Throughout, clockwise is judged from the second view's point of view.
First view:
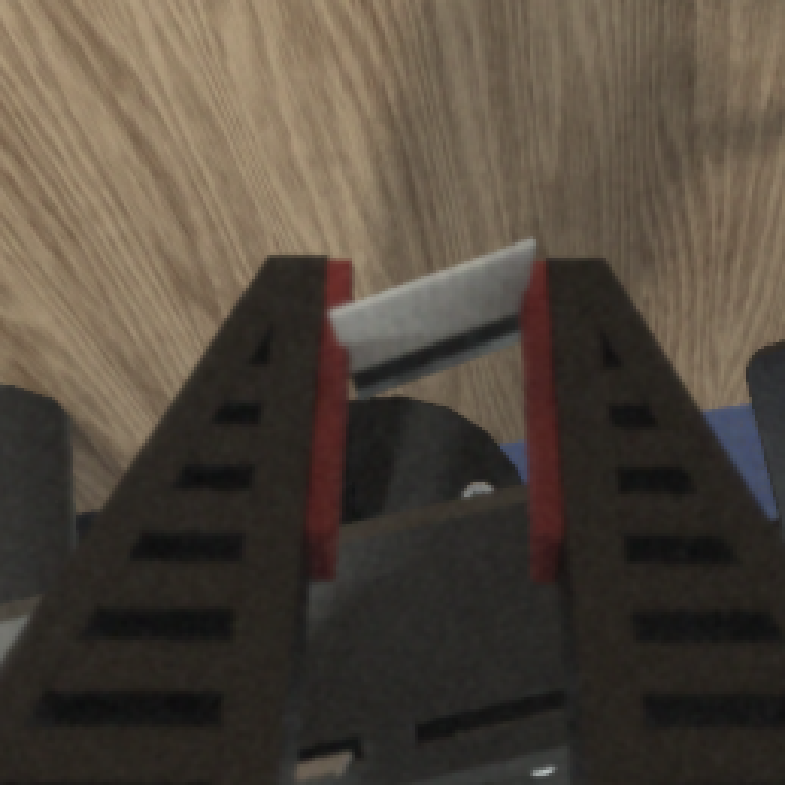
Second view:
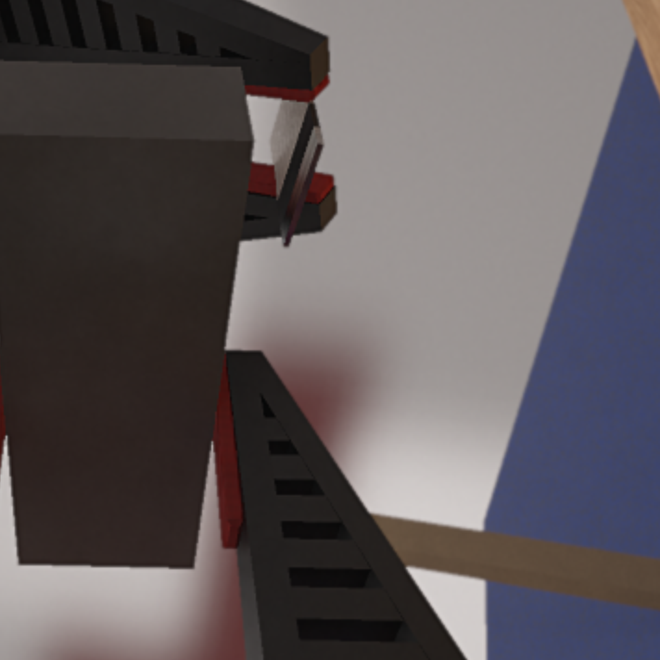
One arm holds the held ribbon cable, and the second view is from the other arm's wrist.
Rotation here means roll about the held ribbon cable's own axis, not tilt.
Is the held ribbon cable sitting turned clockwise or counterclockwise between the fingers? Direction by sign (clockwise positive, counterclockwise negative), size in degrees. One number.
21
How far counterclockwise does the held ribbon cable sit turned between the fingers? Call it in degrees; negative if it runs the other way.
-21
